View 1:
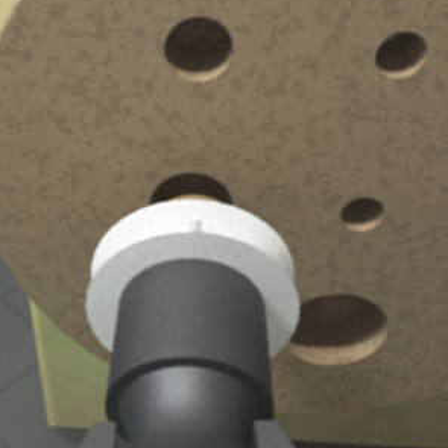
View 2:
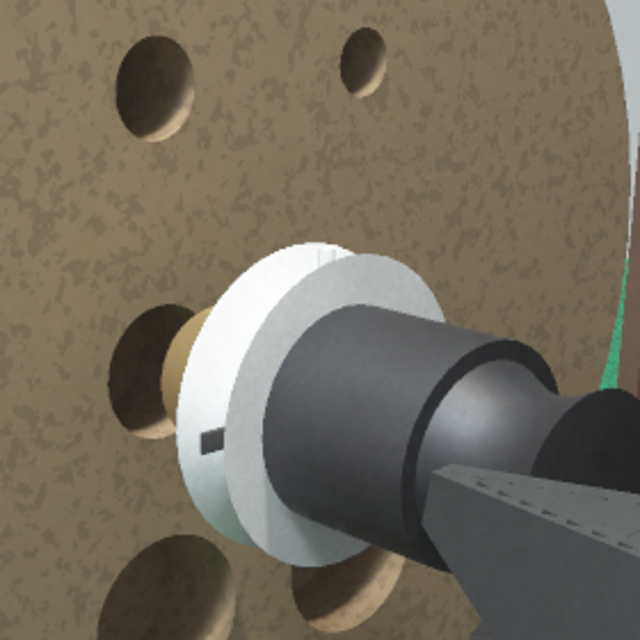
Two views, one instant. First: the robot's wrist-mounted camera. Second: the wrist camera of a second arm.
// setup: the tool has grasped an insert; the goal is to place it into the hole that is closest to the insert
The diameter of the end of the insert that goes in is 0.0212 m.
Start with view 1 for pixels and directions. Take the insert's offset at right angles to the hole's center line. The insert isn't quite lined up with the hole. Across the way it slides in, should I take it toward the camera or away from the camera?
away
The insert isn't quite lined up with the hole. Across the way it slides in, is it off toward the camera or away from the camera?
toward
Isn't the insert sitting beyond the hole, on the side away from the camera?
No
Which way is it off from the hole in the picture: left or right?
Right
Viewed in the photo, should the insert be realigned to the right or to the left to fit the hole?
Left
